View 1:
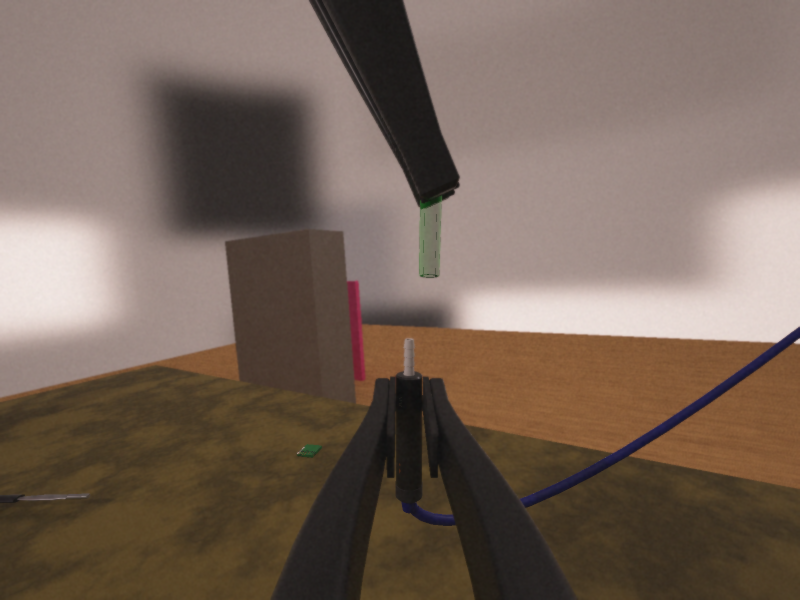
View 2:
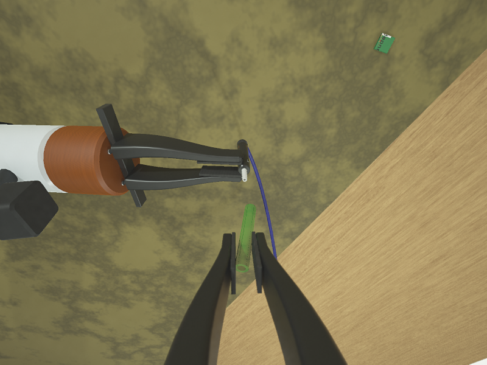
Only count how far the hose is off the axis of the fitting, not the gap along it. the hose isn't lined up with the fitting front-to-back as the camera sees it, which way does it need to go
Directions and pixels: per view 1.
forward, toward the camera
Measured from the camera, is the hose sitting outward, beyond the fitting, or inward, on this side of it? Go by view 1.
Outward
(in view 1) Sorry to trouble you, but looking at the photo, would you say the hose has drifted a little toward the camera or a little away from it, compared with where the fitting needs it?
away
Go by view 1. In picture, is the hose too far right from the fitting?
Yes
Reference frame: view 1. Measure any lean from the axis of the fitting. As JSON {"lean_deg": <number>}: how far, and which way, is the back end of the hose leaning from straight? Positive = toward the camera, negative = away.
{"lean_deg": 9.4}
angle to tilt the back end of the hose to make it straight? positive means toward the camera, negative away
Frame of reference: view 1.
-9.4°
